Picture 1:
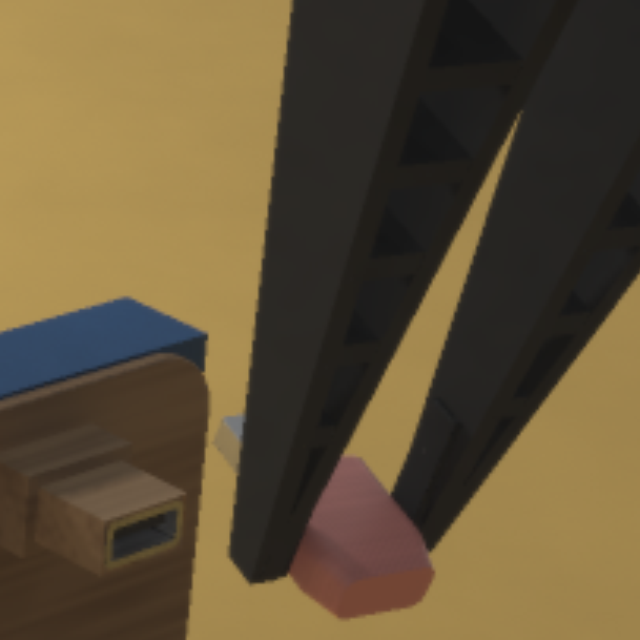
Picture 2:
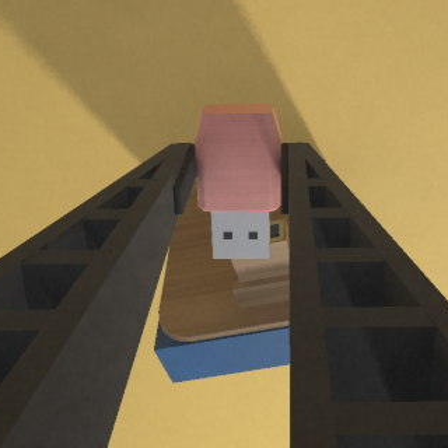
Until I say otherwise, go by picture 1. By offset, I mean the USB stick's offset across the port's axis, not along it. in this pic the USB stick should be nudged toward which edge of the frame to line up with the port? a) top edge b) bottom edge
b

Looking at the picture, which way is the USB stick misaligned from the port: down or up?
Up

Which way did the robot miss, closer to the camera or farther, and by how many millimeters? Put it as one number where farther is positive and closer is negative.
-13.5 mm

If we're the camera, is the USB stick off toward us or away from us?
toward us

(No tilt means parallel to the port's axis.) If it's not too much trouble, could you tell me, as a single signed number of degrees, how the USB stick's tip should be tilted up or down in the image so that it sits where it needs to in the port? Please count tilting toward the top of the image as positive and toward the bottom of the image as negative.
-22°

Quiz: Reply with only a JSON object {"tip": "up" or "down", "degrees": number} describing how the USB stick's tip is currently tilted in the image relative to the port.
{"tip": "up", "degrees": 22}
